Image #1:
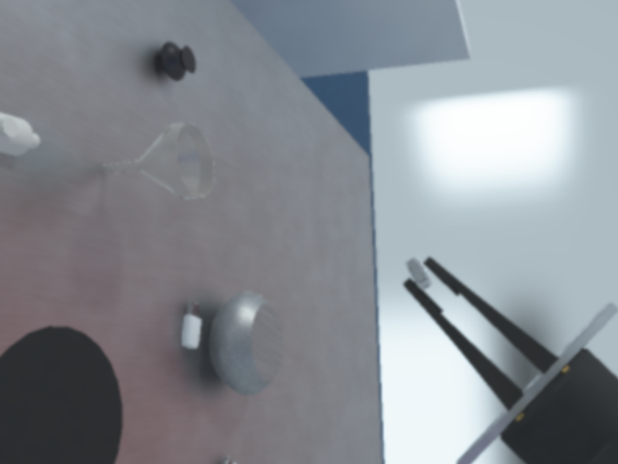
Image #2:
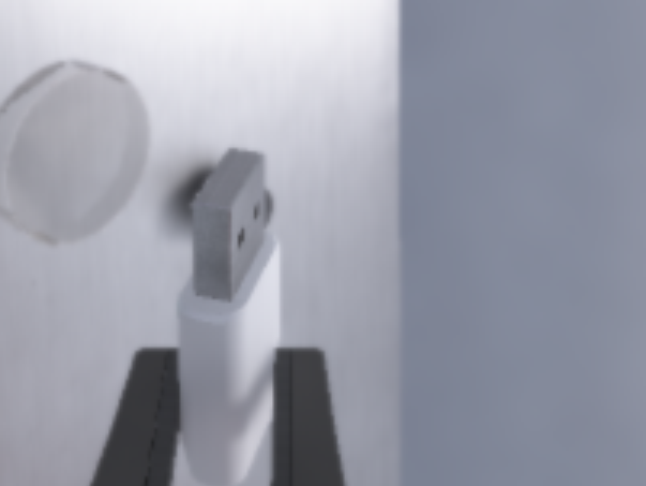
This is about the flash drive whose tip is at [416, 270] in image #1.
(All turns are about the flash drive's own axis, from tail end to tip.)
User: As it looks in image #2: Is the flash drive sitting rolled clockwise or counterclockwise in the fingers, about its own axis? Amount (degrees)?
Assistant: clockwise, 16°
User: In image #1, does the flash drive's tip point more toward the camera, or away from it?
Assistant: toward
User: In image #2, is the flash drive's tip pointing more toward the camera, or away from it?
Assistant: toward
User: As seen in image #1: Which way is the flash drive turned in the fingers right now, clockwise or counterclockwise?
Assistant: clockwise
